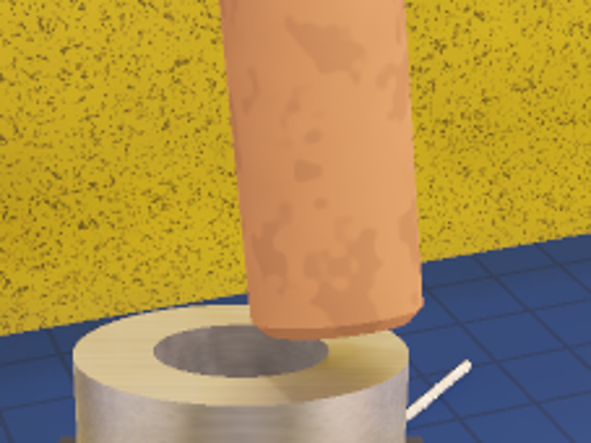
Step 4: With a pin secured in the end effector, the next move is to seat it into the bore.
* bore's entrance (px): (241, 349)
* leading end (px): (337, 325)
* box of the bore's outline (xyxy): [153, 325, 328, 377]
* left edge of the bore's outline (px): (153, 348)
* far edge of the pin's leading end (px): (336, 314)
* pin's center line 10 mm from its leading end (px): (323, 148)
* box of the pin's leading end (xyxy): [265, 312, 410, 339]
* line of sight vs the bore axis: 73°
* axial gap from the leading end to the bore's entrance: 2.2 mm
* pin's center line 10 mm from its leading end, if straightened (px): (342, 149)
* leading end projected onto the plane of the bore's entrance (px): (336, 361)
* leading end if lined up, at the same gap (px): (241, 314)
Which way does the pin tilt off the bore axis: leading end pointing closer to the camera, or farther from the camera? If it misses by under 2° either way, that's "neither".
closer
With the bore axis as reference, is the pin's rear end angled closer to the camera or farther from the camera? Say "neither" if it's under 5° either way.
farther
